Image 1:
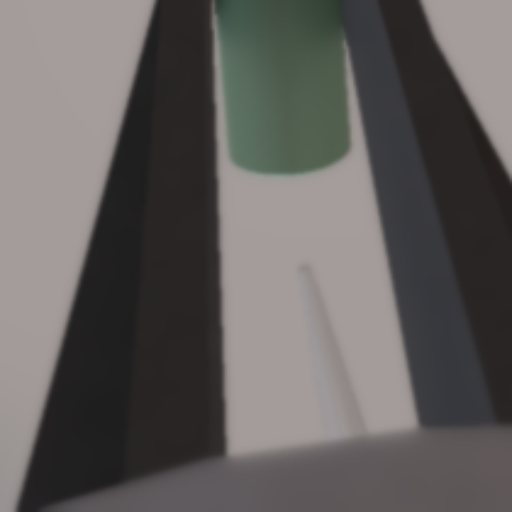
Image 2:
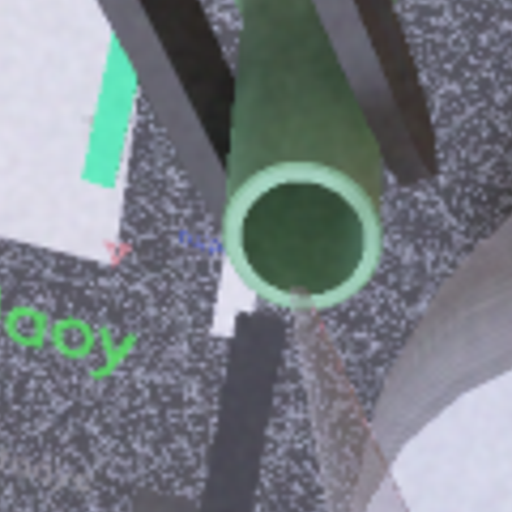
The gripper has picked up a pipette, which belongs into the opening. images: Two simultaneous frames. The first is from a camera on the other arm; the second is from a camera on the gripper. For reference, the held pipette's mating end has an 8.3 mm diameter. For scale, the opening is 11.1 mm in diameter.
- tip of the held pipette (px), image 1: x=304, y=267
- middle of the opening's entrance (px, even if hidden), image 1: x=290, y=151
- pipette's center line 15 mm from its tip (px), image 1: x=329, y=368
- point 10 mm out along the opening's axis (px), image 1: x=296, y=230
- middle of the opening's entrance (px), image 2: x=303, y=239
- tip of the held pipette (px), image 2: x=299, y=294
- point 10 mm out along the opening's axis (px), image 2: x=301, y=291
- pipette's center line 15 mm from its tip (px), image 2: x=330, y=393
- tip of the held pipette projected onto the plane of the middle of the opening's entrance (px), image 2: x=302, y=221
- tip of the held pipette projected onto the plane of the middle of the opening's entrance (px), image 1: x=295, y=157

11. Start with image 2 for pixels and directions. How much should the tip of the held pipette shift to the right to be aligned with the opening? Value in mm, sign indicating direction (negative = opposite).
0.1

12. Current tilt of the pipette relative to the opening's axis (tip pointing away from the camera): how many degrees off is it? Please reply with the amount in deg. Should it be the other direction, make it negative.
-4

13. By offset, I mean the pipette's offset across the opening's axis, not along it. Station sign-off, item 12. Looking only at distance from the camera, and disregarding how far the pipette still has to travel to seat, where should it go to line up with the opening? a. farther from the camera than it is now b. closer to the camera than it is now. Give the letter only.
a

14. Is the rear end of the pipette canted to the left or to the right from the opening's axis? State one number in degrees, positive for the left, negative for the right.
-11
